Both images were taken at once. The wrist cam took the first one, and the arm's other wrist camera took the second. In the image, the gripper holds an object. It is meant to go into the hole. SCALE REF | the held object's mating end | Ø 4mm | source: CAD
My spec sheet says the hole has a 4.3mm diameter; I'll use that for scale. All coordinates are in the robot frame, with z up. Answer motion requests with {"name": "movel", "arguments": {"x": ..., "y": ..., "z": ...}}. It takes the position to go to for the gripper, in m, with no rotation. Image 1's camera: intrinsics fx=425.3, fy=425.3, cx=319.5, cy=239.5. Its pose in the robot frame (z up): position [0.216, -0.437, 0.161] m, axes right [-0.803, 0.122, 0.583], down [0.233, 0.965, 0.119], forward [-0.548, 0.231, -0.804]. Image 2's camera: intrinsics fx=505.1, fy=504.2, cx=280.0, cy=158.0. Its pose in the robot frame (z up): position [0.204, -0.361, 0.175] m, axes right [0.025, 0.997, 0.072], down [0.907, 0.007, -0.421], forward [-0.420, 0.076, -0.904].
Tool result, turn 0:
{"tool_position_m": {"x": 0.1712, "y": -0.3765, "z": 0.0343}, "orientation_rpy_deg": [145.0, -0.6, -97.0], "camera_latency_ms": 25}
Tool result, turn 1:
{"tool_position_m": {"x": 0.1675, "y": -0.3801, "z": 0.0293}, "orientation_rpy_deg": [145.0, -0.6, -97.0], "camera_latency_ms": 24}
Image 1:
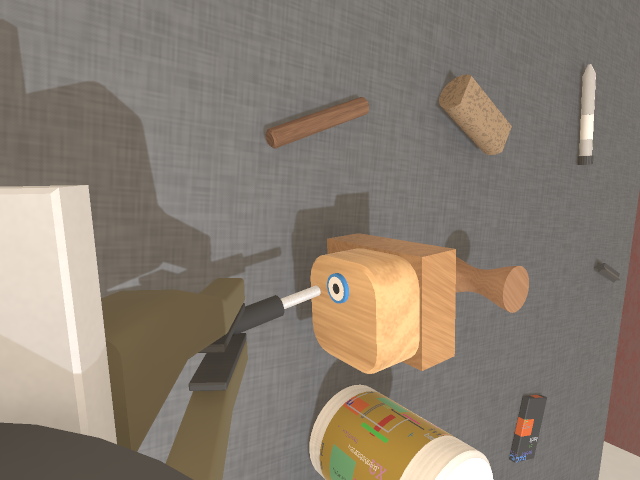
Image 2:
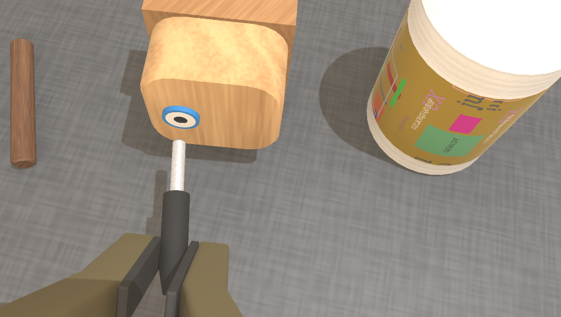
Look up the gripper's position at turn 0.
{"x": 0.1712, "y": -0.3765, "z": 0.0343}

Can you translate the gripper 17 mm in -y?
{"name": "movel", "arguments": {"x": 0.1675, "y": -0.3971, "z": 0.0293}}

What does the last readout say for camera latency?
24 ms
